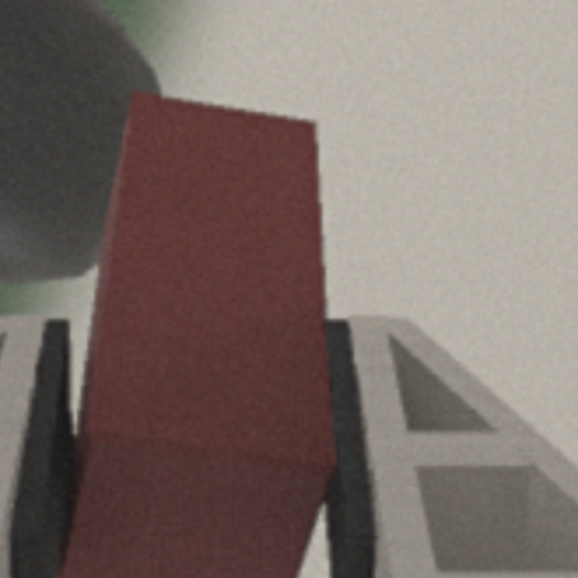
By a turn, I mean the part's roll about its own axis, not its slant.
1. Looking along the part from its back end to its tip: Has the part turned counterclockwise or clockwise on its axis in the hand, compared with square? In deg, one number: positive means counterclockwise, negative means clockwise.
-10
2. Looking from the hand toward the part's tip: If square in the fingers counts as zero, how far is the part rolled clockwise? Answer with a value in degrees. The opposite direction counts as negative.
10
